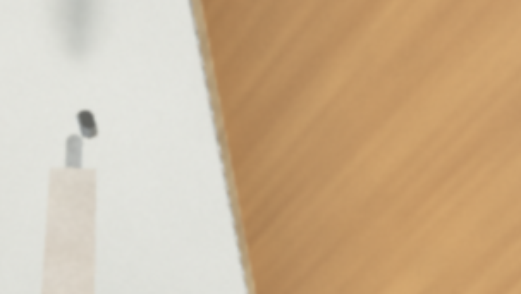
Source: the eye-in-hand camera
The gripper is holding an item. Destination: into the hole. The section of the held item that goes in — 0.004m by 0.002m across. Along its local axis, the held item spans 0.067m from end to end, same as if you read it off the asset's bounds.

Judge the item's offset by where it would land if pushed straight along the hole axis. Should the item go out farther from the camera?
Yes
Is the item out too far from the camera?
No
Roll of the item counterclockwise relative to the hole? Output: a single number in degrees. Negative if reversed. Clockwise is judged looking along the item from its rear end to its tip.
-16
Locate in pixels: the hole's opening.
[87, 124]
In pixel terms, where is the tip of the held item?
[74, 145]
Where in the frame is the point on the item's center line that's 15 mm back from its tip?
[71, 223]
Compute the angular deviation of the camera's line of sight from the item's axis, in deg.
33
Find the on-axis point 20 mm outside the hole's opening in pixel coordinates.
[85, 217]
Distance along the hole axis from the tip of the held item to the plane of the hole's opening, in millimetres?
11.8 mm
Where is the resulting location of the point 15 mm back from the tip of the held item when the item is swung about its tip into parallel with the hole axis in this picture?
[71, 222]
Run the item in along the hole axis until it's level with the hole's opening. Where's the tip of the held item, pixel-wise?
[76, 94]
